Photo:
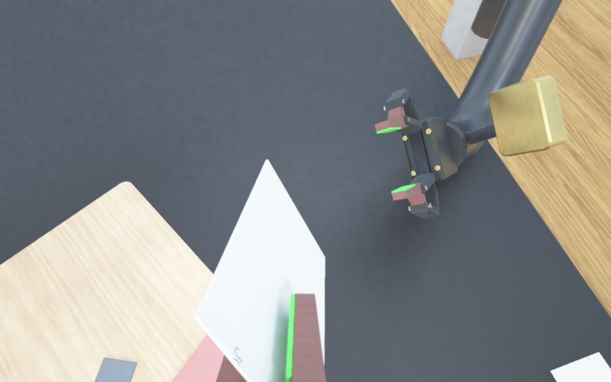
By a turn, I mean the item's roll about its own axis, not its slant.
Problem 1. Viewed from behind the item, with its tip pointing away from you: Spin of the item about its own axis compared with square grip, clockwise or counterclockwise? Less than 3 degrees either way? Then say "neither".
counterclockwise
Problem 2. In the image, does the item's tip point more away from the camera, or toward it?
away
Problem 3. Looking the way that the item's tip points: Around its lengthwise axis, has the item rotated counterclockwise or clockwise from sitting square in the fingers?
counterclockwise
